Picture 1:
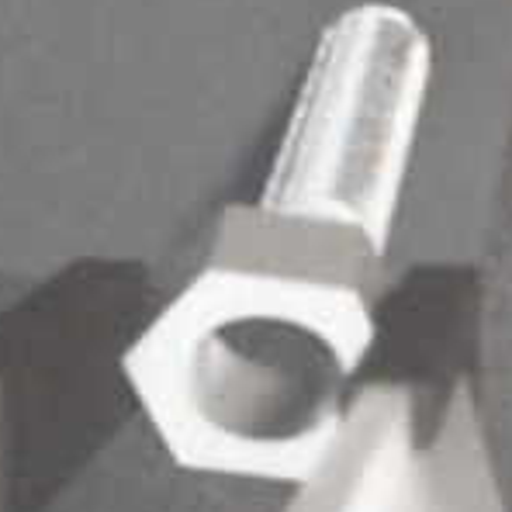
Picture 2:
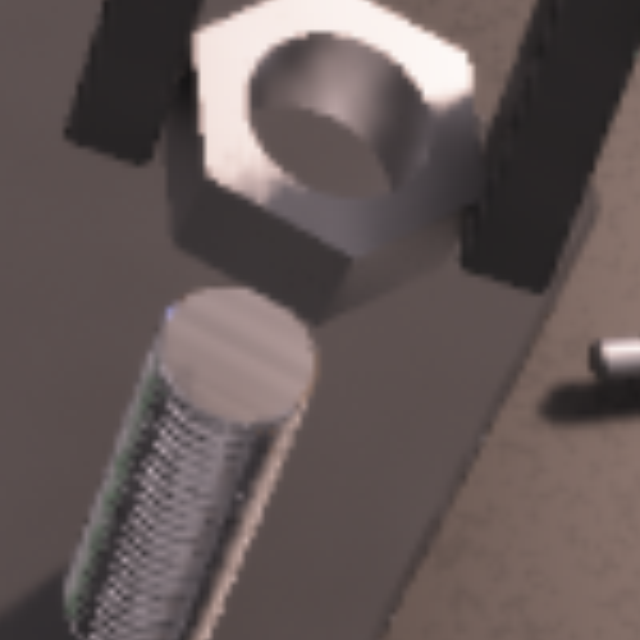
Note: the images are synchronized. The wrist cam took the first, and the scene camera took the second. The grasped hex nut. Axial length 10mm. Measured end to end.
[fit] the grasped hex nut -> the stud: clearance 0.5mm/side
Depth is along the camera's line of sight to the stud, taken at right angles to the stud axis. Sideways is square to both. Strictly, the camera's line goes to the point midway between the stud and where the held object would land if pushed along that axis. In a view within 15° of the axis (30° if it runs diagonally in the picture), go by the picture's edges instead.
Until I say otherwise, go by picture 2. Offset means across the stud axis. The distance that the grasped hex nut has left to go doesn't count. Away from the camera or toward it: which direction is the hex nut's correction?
Toward the camera.
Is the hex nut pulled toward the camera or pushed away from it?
pushed
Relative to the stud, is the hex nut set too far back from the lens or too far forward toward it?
Too far back from the lens, 5.2 mm.
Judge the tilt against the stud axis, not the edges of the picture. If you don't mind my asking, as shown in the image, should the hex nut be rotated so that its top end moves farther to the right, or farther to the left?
Its top end should move 4° farther to the left.
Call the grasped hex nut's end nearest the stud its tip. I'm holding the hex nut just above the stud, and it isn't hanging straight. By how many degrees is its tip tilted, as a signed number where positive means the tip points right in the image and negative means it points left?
-4°
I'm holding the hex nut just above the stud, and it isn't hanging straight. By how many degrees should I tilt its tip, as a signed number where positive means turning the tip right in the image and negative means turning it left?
4°
